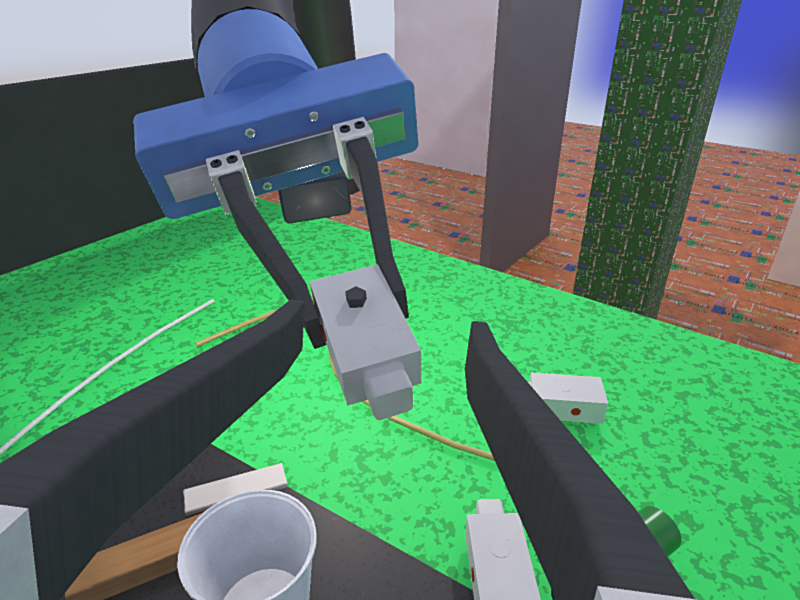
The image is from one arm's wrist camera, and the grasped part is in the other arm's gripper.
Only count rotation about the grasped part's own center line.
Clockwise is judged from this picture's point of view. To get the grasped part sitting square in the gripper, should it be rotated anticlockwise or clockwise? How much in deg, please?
anticlockwise, 4°
